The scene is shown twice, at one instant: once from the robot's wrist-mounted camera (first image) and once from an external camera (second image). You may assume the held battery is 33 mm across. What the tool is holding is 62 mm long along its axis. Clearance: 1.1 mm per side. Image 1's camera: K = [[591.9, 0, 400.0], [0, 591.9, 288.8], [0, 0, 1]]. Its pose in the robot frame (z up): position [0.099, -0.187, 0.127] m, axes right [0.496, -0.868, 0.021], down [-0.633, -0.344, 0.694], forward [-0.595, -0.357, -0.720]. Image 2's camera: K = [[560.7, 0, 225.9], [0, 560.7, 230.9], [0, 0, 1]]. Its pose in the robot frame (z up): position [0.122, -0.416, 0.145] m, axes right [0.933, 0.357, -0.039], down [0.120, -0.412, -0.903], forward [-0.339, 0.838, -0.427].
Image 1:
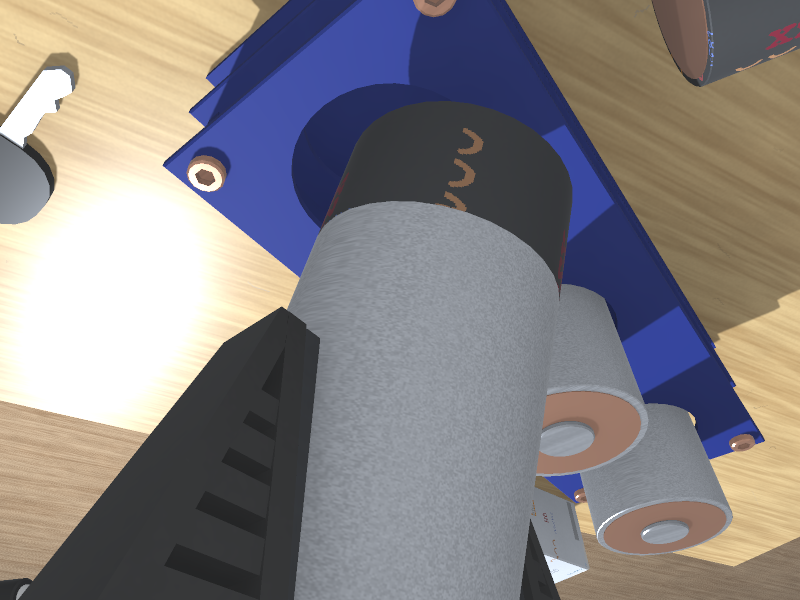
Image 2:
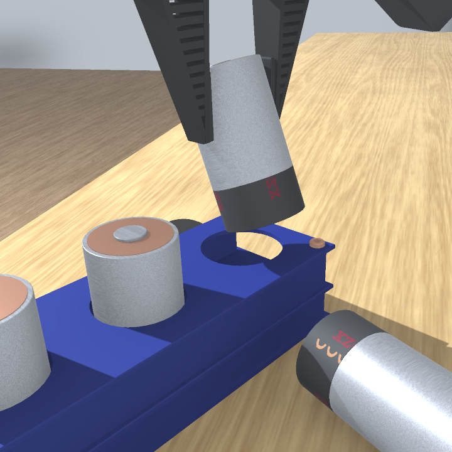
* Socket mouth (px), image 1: (391, 178)
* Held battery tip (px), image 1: (458, 190)
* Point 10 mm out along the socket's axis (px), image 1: (391, 211)
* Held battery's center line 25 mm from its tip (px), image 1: (419, 334)
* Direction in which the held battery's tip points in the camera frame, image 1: [0.25, -0.82, 0.52]
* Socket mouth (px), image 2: (241, 245)
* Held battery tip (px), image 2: (265, 218)
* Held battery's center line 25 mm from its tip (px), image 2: (246, 158)
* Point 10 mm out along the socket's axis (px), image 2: (240, 224)
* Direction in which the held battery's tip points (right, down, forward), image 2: [0.31, 0.93, 0.19]
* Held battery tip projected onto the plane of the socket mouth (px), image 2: (265, 254)
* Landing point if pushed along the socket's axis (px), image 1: (449, 135)
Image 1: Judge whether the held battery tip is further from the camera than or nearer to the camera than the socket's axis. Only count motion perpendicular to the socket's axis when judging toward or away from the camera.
Nearer
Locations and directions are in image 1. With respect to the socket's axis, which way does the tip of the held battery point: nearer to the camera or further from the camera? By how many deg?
Nearer, 12 degrees
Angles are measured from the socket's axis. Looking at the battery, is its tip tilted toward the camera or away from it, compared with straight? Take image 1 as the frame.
toward
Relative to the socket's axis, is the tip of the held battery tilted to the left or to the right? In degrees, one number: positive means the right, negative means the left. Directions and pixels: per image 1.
17
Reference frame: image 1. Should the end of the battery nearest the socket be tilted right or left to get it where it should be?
left
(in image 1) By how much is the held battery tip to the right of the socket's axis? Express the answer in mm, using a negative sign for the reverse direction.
10.7
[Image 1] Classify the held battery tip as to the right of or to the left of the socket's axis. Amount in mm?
Right, 10.7 mm
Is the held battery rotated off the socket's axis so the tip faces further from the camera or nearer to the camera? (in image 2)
Nearer
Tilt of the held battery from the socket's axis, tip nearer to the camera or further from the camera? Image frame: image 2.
Nearer
